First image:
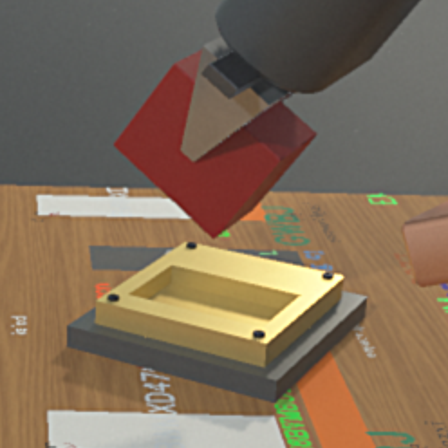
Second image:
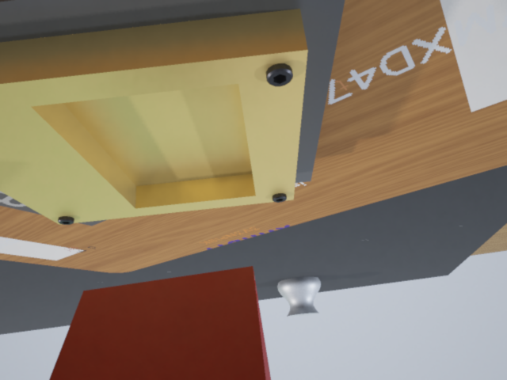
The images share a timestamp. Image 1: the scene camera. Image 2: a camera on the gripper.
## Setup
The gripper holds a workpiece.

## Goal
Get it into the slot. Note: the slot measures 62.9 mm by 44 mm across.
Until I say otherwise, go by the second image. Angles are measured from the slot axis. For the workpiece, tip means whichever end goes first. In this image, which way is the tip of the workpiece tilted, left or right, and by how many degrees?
Right, 5 degrees
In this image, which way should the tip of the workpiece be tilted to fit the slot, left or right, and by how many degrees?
Left, 5 degrees
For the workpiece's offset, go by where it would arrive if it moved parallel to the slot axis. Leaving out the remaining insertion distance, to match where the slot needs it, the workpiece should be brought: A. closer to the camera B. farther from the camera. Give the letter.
A
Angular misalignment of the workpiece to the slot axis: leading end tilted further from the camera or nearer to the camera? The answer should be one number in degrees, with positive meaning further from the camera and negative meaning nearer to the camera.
34
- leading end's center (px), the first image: (183, 179)
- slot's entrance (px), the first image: (214, 294)
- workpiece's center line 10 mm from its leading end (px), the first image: (195, 163)
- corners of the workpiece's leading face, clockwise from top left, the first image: (114, 146), (155, 122), (250, 210), (212, 239)
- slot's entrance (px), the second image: (173, 163)
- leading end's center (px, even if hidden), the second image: (193, 350)
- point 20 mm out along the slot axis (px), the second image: (173, 229)
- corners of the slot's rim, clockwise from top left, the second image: (30, 106), (238, 83), (255, 195), (135, 208)
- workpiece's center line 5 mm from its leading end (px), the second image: (193, 367)
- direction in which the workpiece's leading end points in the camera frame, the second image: [-0.09, -0.54, 0.84]
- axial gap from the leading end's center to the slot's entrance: 50 mm
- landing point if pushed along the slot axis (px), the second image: (189, 187)
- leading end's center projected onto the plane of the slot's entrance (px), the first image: (176, 286)
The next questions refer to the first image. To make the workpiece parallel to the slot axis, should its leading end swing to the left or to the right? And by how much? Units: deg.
right, 30°
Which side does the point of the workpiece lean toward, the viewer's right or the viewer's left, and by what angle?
The viewer's left, 30°
